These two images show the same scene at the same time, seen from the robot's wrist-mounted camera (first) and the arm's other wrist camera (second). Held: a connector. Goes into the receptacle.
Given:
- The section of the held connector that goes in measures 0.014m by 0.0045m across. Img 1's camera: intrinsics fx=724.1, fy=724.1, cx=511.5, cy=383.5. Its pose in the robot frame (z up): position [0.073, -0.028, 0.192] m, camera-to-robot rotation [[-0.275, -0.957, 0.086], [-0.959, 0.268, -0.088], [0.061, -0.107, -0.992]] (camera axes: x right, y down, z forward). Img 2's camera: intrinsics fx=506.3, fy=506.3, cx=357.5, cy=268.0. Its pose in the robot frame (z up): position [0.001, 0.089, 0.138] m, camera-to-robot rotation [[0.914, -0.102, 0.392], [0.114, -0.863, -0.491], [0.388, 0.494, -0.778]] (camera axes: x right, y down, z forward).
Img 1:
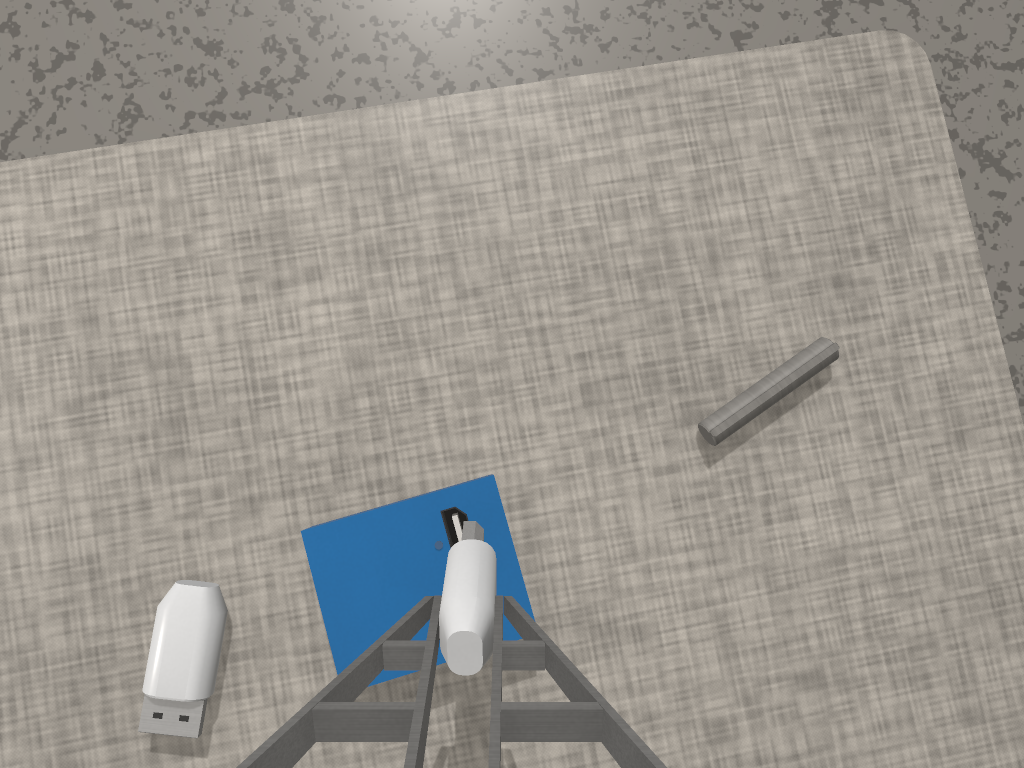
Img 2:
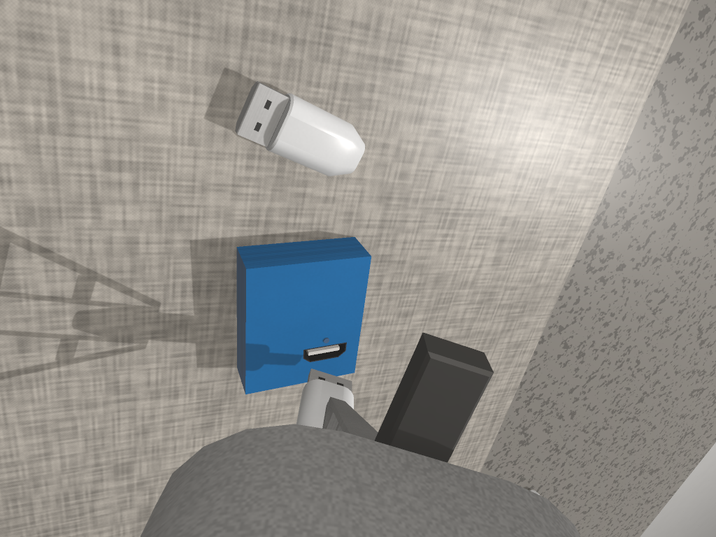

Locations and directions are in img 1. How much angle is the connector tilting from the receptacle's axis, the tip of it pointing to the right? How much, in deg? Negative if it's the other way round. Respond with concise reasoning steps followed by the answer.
Tip at (474, 547)
30 mm back along its center line: (466, 634)
If it were straight, that would be at (475, 566)
The difference has a component of 8.8 px to the left
At about 5.34 px/mm, that's 8.8 / 5.34 = 1.6 mm
Its rear end leans asin(1.6 / 30) = 3° that way, so its tip points to the right
So: 3
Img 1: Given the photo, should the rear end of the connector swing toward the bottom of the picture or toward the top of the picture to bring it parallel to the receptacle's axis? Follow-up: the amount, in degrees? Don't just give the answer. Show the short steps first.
Tip at (474, 547)
30 mm back along its center line: (466, 634)
If it were straight, that would be at (475, 566)
The difference has a component of 71.4 px toward the bottom of the picture
At about 5.47 px/mm, that's 71.4 / 5.47 = 13.1 mm
Its rear end leans asin(13.1 / 30) = 26° that way, so its tip points toward the top of the picture
So: 26 deg up
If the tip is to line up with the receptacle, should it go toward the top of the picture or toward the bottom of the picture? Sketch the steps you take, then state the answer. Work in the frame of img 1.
Tip at (474, 547), receptacle at (460, 538)
Gap along the axis ≈ 10.2 mm
Pushed straight in, it lands at (474, 542)
Its miss has a component of 4.1 px toward the bottom of the picture
Scale that way ≈ 4.21 px/mm
Offset = 4.1 / 4.21 = 1.0 mm
So: up
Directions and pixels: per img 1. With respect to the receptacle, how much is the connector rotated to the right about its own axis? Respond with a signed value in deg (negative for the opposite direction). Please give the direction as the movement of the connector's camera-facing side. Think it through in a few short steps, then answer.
Across its tip, its midline runs from (464, 547) to (484, 547)
Matched to the receptacle, that would run from (464, 549) to (483, 545)
So it's rolled about 15° to the right
So: 15
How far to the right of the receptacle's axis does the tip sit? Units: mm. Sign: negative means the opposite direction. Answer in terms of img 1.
3.2
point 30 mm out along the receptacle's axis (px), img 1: (459, 554)
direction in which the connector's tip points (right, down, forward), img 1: [0.00, -0.34, 0.94]
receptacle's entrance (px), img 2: (324, 352)
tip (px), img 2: (329, 380)
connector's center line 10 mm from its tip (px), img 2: (327, 397)
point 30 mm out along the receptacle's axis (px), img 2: (359, 416)
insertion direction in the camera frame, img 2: [-0.39, -0.49, 0.78]
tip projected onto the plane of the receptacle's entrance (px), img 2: (319, 360)
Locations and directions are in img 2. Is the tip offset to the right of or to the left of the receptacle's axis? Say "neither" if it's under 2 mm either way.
left
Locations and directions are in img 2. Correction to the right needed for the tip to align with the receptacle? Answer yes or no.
yes
